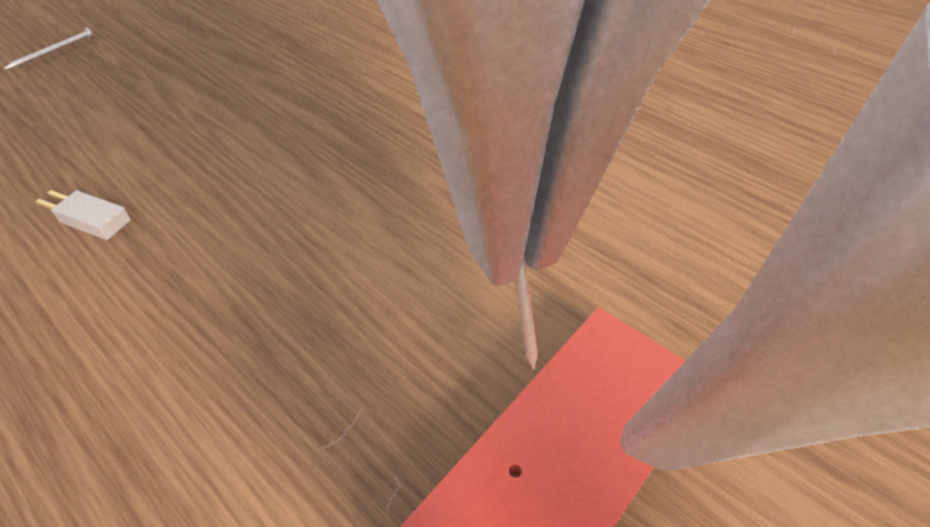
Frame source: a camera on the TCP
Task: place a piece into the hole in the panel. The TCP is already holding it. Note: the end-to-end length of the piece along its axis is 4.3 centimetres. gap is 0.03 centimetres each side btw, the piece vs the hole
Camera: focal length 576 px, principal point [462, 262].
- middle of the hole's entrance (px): [515, 471]
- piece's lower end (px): [533, 369]
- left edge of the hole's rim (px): [508, 469]
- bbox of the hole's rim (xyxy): [508, 464, 522, 477]
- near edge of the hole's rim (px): [514, 477]
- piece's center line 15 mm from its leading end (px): [524, 308]
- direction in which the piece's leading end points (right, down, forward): [0.17, 0.86, 0.48]
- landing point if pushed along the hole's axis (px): [522, 432]

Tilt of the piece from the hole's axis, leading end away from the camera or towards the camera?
towards

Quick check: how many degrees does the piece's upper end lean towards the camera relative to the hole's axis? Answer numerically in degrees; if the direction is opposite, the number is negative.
-17

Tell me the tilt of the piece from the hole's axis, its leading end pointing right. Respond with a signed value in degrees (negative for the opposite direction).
14

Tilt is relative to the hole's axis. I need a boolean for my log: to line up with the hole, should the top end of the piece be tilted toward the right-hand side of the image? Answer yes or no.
yes

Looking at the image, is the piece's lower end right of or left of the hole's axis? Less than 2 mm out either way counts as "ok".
ok

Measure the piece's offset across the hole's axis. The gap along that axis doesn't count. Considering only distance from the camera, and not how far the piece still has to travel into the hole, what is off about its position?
It is too far from the camera

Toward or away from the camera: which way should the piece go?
Toward the camera
